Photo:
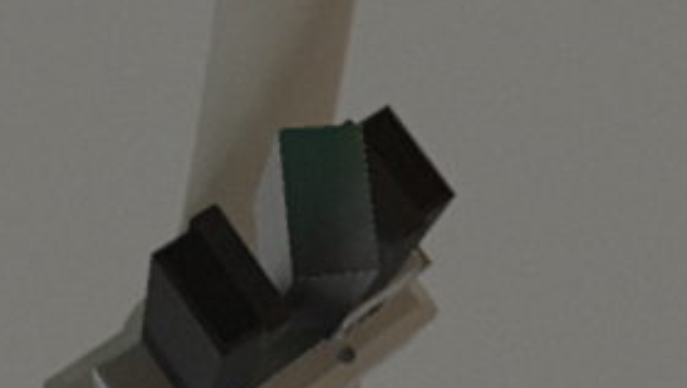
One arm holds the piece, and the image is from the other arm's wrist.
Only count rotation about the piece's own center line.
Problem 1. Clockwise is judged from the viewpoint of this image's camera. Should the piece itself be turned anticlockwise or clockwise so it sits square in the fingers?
Anticlockwise

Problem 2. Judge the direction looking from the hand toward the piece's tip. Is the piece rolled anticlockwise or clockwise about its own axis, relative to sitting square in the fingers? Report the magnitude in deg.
29 deg anticlockwise
